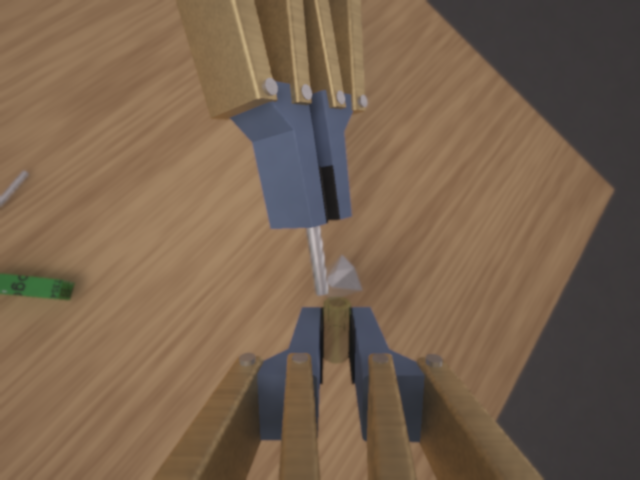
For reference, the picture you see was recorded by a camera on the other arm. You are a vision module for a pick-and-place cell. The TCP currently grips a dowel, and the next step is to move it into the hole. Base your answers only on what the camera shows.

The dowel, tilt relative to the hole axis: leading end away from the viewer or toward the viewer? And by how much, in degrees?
Toward, 7.9°

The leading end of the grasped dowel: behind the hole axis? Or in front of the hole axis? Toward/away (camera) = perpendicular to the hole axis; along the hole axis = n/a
Behind

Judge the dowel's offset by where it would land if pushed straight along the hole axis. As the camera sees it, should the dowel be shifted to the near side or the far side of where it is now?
the near side

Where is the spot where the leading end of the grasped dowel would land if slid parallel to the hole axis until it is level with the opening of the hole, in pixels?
(321, 297)

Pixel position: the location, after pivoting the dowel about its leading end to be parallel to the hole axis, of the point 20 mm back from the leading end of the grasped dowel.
(322, 244)

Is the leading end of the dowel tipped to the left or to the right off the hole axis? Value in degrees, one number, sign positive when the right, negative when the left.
9.0

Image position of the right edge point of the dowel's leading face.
(329, 291)

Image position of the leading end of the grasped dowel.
(321, 292)

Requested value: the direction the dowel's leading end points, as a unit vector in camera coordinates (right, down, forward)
[0.14, 0.98, 0.16]

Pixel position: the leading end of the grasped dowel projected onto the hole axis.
(337, 297)

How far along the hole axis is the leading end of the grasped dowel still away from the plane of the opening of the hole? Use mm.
2.0 mm

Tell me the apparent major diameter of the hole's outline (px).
17 px

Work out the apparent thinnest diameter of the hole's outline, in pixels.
8 px

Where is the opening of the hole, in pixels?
(337, 302)

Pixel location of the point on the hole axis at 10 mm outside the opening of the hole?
(338, 278)

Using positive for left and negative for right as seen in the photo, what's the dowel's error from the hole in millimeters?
+6.1 mm

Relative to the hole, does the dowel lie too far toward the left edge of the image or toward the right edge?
It lies too far toward the left edge.
